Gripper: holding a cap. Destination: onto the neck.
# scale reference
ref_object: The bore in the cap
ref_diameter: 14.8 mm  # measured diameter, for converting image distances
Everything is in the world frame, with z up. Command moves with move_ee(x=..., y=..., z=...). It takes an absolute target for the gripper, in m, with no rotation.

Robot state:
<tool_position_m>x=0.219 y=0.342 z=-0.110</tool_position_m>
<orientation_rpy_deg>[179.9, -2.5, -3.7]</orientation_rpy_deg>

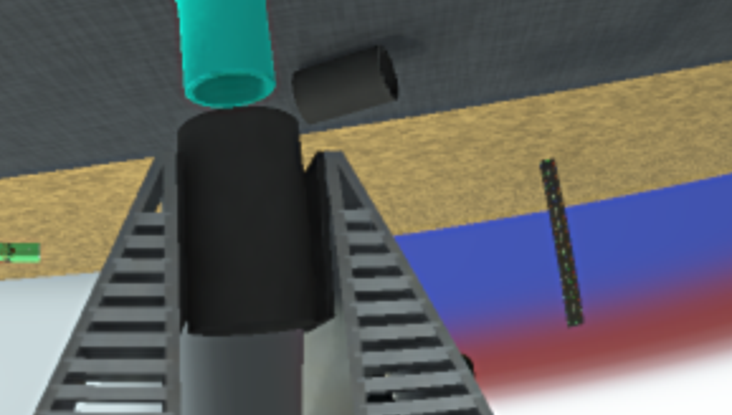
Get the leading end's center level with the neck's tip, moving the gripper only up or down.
move_ee(x=0.219, y=0.342, z=-0.117)
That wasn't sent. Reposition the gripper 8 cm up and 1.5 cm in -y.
move_ee(x=0.219, y=0.327, z=-0.030)
